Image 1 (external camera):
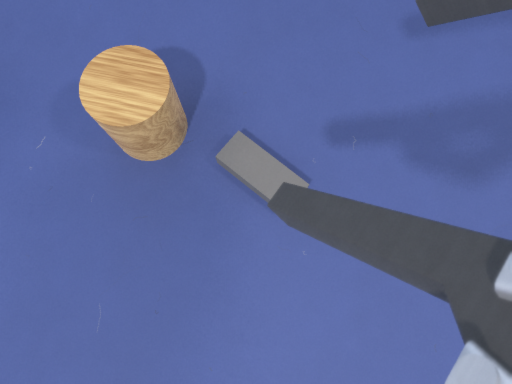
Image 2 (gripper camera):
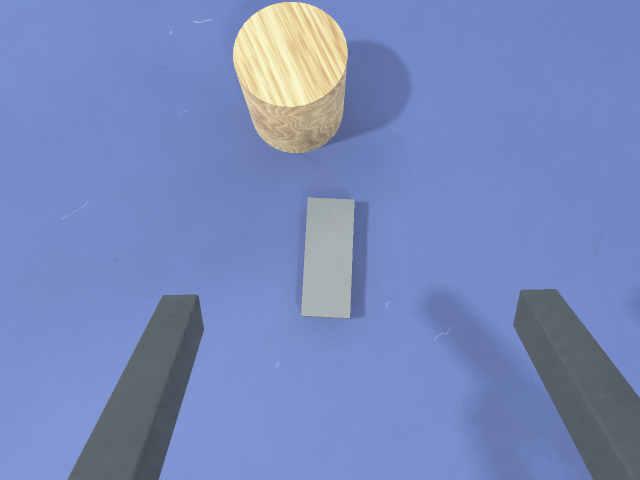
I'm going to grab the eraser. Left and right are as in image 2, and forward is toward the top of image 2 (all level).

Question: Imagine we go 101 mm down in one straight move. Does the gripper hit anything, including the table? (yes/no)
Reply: no
